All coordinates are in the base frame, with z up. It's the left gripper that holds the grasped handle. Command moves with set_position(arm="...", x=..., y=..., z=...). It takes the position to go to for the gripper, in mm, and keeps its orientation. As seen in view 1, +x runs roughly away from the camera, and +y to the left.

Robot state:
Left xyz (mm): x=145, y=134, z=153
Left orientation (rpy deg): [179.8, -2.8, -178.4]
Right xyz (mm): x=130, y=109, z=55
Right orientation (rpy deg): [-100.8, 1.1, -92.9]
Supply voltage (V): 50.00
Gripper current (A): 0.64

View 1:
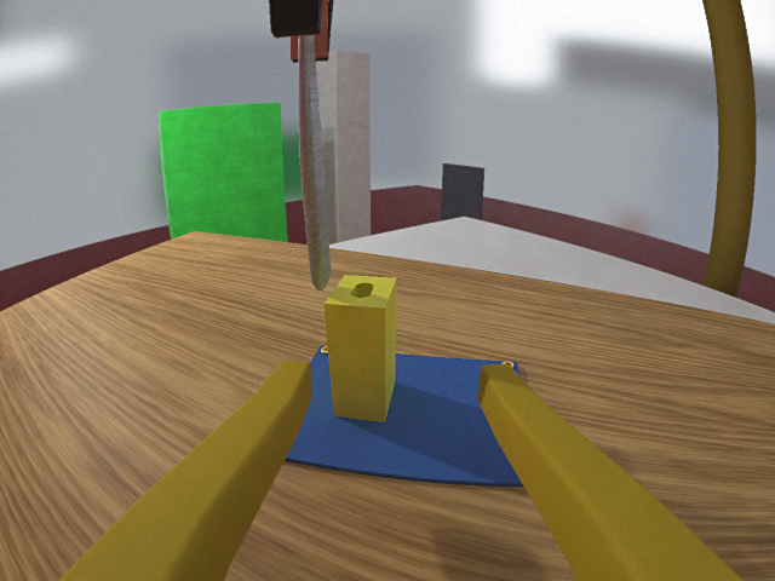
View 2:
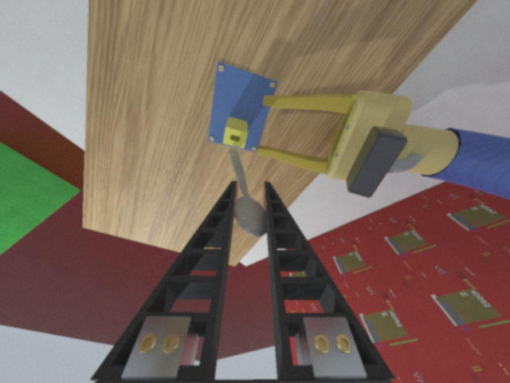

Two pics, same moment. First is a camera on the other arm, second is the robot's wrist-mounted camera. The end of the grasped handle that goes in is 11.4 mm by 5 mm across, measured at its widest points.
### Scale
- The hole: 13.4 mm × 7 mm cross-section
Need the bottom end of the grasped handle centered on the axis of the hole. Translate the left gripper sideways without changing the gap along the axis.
set_position(arm="left", x=142, y=119, z=153)

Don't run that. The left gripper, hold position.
set_position(arm="left", x=145, y=134, z=153)
